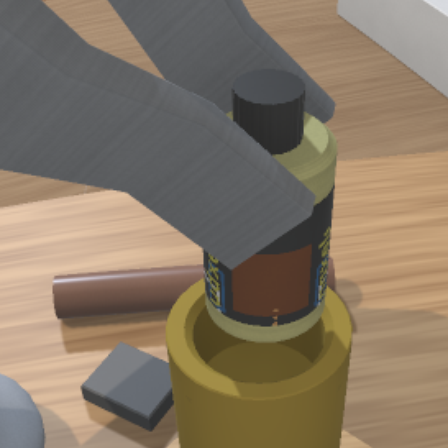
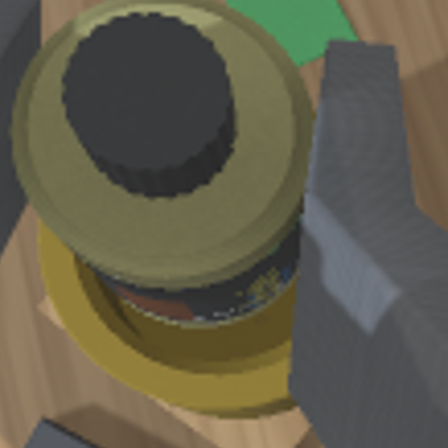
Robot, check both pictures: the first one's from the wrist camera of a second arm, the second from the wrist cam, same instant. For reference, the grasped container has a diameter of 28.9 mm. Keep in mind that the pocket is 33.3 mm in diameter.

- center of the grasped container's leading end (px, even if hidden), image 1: (265, 304)
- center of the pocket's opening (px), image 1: (259, 326)
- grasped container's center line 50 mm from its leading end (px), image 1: (268, 132)
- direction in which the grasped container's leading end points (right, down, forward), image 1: [-0.05, 0.64, 0.77]
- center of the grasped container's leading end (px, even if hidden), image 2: (198, 220)
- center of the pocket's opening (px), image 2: (212, 239)
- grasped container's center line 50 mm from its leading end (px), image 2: (158, 123)
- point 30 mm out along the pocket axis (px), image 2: (194, 196)
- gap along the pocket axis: 6 mm
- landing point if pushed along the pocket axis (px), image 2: (202, 228)
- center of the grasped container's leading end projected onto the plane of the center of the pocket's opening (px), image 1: (265, 322)
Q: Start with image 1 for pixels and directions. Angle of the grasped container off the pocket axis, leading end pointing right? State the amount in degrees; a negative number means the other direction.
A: 0
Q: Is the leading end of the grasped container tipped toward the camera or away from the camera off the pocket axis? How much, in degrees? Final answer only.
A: 0°
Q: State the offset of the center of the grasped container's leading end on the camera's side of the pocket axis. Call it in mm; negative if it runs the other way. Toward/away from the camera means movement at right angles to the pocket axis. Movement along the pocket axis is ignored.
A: -1
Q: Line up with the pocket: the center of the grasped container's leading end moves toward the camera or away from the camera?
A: toward
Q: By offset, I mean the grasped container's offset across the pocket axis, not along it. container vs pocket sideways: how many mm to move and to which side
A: 2 mm, left
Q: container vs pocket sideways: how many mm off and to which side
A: 2 mm, right
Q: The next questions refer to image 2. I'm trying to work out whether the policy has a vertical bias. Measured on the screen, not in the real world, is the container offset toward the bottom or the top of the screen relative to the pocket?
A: Top
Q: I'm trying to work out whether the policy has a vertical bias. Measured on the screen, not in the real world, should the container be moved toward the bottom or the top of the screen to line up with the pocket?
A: Bottom
